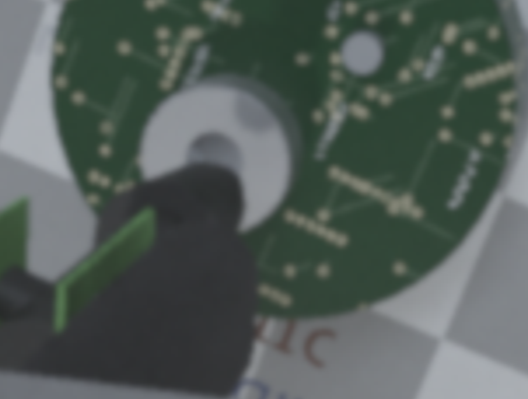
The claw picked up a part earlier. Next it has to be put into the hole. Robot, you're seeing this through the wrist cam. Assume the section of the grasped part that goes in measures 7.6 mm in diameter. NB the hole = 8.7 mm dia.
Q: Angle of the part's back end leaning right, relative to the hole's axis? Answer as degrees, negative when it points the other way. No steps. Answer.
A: 0.0
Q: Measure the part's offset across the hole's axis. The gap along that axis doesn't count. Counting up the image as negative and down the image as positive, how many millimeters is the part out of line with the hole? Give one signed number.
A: +1.7 mm
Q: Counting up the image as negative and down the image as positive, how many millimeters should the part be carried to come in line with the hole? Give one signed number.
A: -1.7 mm
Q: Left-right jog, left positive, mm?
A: 3.1 mm
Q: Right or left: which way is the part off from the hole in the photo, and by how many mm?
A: Right, 3.1 mm
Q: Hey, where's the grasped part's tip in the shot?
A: (218, 189)
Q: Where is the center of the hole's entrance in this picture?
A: (214, 160)
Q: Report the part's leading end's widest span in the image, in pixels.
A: 55
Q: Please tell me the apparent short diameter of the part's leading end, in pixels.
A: 52
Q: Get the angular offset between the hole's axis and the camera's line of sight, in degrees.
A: 24.0
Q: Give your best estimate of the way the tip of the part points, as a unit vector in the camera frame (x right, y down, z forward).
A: [0.08, -0.14, 0.99]
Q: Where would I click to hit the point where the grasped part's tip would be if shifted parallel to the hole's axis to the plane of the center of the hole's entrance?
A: (236, 172)
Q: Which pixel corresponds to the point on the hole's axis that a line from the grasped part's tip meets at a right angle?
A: (195, 176)
